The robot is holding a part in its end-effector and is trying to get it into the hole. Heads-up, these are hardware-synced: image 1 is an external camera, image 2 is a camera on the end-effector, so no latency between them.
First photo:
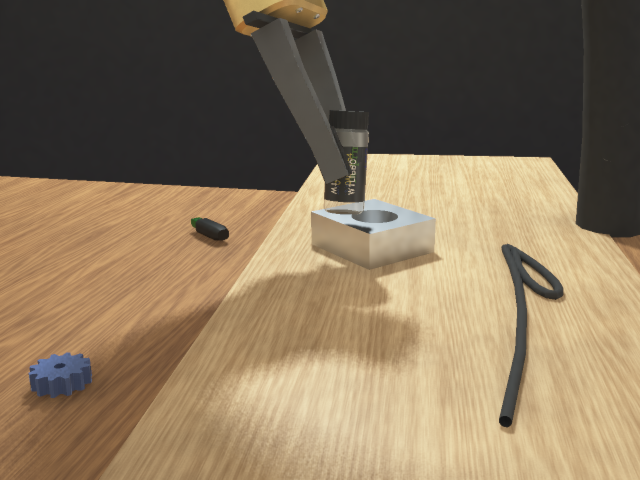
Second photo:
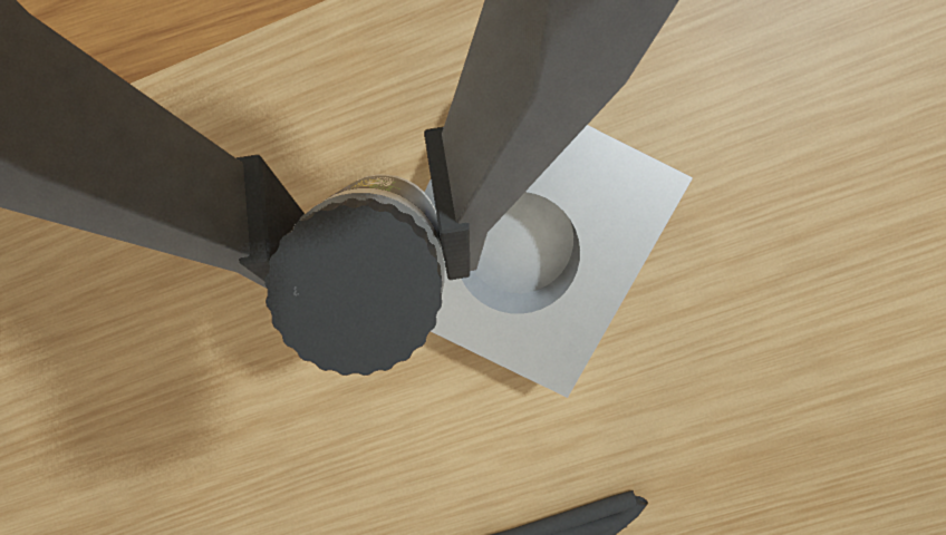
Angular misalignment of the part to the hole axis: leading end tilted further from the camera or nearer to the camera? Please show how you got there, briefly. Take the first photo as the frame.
If it were straight, the part would be seen about 74° from end-on
It's seen about 82° from end-on
Its tail end leans 82 - 74 = 8° further from the camera, so its leading end points nearer to the camera
Final answer: nearer
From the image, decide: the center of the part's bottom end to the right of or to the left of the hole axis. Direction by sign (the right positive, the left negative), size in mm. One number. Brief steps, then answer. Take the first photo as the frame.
Leading end at [343, 211], hole at [374, 216]
Gap along the axis ≈ 11.5 mm
Pushed straight in, it lands at [343, 227]
Its miss has a component of 31.0 px to the left
Scale that way ≈ 1.35 px/mm
Offset = 31.0 / 1.35 = 23.0 mm
Final answer: -23.0
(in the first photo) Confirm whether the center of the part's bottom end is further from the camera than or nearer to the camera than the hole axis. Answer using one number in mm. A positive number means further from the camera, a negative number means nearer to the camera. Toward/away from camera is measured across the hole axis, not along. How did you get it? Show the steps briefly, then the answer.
Leading end at [343, 211], hole at [374, 216]
Gap along the axis ≈ 11.5 mm
Pushed straight in, it lands at [343, 227]
Its miss has a component of 11.0 px nearer to the camera
Scale that way ≈ 0.39 px/mm
Offset = 11.0 / 0.39 = 28.2 mm
Final answer: -28.2
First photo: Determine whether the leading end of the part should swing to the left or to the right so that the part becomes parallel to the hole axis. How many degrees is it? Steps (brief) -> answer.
Leading end at [343, 211]
50 mm back along its center line: [347, 142]
If it were straight, that would be at [343, 143]
The difference has a component of 3.5 px to the right
At about 1.42 px/mm, that's 3.5 / 1.42 = 2.5 mm
Its tail end leans asin(2.5 / 50) = 3° that way, so its leading end points to the left
Final answer: right, 3 degrees
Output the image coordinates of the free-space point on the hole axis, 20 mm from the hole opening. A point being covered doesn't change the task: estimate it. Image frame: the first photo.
[375, 190]
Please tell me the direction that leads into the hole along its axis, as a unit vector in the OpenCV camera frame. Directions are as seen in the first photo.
[0.01, 0.95, 0.31]
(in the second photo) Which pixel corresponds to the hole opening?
[517, 253]
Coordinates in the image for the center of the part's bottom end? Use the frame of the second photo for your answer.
[384, 228]
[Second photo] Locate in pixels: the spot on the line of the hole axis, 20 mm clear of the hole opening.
[516, 269]
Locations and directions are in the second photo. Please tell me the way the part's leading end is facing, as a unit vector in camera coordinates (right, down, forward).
[-0.07, -0.20, 0.98]
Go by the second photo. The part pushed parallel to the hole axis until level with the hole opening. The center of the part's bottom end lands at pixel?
[392, 222]
